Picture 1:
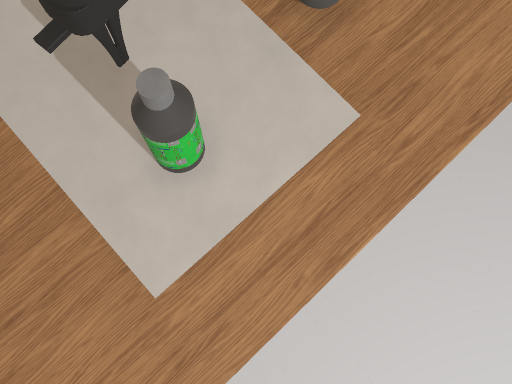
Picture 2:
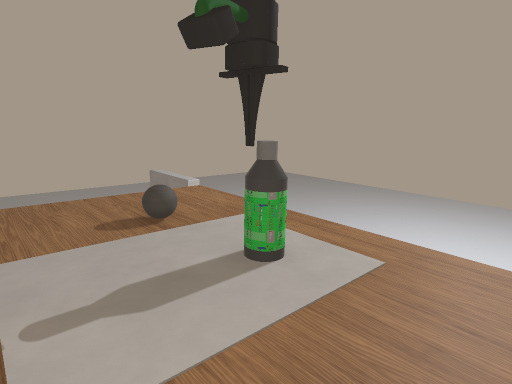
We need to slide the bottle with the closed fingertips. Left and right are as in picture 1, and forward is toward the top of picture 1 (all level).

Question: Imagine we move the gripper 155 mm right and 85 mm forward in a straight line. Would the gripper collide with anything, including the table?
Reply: No
